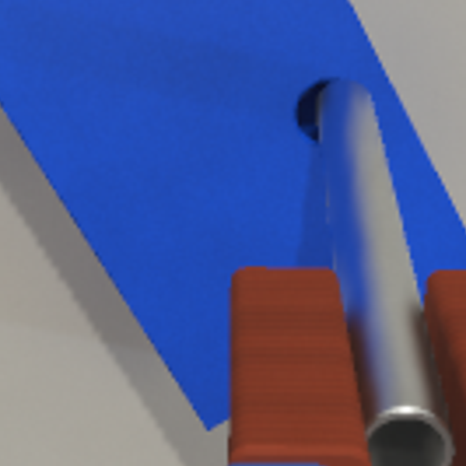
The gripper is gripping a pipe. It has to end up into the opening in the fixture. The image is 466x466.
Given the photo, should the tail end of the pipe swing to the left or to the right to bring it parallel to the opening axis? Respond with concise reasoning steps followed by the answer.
Leading end at [344, 106]
50 mm back along its center line: [368, 242]
If it were straight, that would be at [456, 204]
The difference has a component of 83.6 px to the left
At about 8.47 px/mm, that's 83.6 / 8.47 = 9.9 mm
Its tail end leans asin(9.9 / 50) = 11° that way, so its leading end points to the right
=> Right
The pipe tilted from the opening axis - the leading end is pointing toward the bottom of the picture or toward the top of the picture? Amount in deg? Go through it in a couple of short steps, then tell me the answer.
Leading end at [344, 106]
50 mm back along its center line: [368, 242]
If it were straight, that would be at [456, 204]
The difference has a component of 36.5 px toward the bottom of the picture
At about 8.35 px/mm, that's 36.5 / 8.35 = 4.4 mm
Its tail end leans asin(4.4 / 50) = 5° that way, so its leading end points toward the top of the picture
=> Up, 5°
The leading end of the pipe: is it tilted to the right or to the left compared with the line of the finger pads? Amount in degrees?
Right, 1°
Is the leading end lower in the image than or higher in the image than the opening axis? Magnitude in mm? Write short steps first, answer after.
Leading end at [344, 106], opening at [327, 113]
Gap along the axis ≈ 1.1 mm
Pushed straight in, it lands at [342, 104]
Its miss has a component of 8.1 px toward the top of the picture
Scale that way ≈ 6.47 px/mm
Offset = 8.1 / 6.47 = 1.3 mm
=> Higher, 1.3 mm
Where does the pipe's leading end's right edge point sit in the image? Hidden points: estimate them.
[372, 107]
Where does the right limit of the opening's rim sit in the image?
[357, 112]
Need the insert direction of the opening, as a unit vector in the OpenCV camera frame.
[-0.16, -0.30, 0.94]
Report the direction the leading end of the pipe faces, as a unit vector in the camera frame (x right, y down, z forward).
[0.04, -0.38, 0.92]
